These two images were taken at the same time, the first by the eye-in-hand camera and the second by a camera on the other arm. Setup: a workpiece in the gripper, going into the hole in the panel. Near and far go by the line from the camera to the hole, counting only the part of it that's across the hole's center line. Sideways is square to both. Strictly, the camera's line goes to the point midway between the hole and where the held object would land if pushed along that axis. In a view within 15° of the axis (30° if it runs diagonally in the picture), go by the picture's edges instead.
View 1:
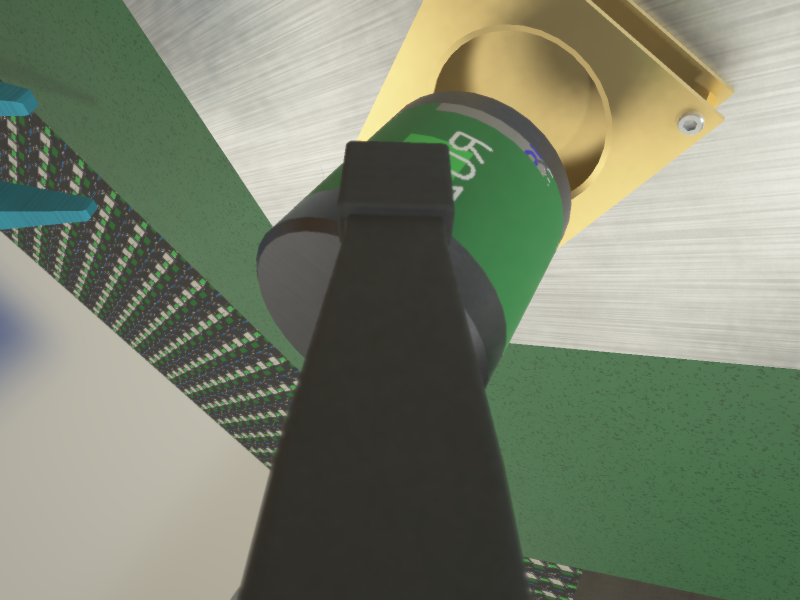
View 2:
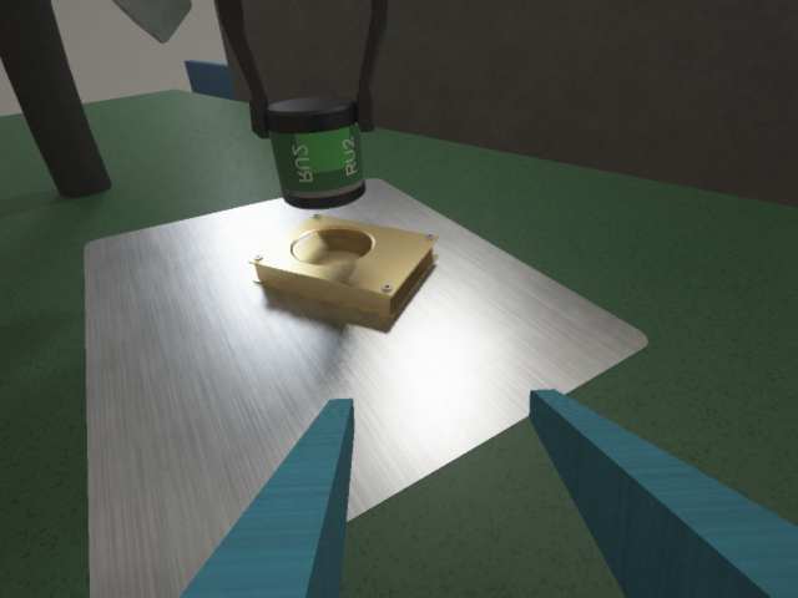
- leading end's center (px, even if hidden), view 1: (470, 188)
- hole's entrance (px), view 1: (511, 127)
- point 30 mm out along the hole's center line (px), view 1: (472, 175)
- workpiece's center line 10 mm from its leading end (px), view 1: (455, 207)
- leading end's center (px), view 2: (325, 195)
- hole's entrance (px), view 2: (332, 244)
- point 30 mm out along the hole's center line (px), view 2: (328, 207)
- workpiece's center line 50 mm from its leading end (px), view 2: (313, 122)
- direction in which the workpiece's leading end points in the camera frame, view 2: [0.06, 0.83, 0.55]
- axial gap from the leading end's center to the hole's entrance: 37.9 mm
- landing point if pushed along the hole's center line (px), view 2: (331, 242)
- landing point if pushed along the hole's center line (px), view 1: (520, 126)
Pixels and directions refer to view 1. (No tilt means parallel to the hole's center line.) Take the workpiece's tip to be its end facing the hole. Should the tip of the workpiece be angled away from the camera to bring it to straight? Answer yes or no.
no
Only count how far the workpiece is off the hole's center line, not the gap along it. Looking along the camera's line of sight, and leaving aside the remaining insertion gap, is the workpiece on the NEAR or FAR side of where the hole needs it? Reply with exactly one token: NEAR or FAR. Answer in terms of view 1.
NEAR
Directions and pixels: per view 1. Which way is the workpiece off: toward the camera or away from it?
Toward the camera, 2.6 mm.
